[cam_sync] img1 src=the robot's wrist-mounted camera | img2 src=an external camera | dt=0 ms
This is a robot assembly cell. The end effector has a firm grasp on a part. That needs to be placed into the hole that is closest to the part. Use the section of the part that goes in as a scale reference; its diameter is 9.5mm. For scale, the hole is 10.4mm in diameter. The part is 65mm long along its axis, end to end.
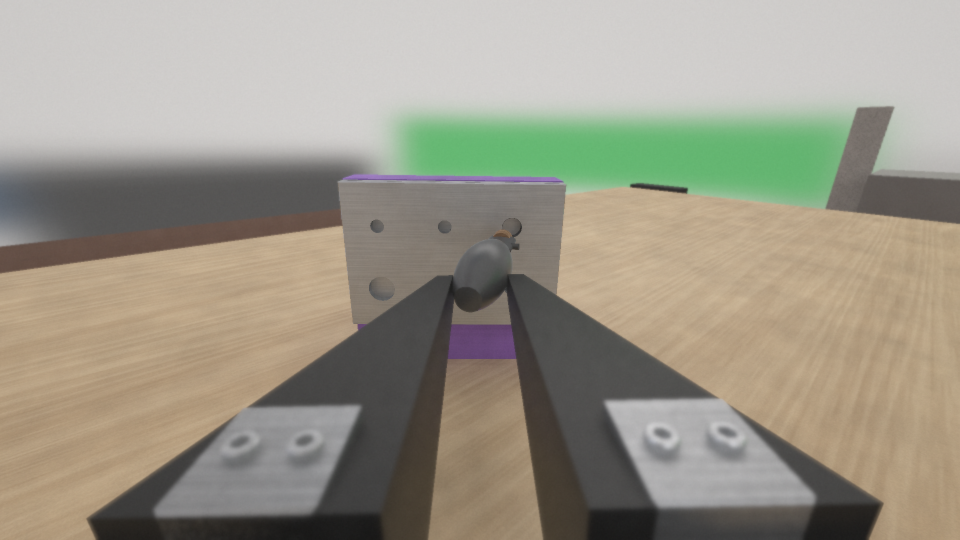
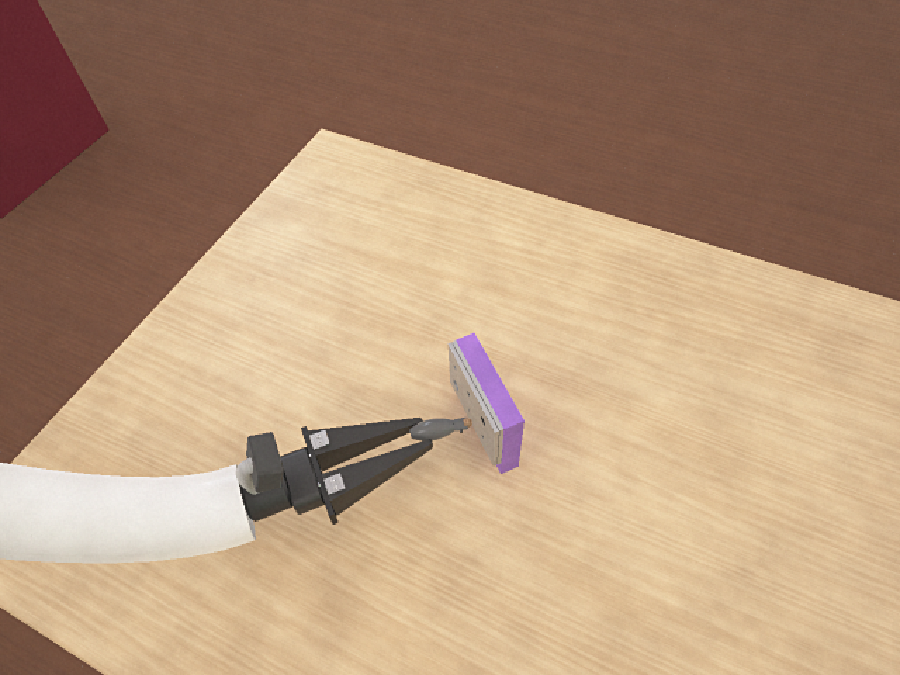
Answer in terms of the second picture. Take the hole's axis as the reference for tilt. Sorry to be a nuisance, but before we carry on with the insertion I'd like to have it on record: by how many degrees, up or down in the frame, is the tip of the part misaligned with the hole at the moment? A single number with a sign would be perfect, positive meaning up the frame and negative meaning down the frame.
-11°
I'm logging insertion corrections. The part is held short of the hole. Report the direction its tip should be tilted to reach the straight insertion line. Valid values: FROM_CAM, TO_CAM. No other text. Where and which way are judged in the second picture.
FROM_CAM
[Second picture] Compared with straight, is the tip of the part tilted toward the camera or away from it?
The tip is tilted 14° toward the camera.
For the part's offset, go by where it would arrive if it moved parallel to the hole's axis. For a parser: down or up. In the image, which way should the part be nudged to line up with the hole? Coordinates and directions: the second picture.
down
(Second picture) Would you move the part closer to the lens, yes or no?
Yes
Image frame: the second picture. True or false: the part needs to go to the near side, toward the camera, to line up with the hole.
True
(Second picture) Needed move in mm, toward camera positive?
3.8 mm
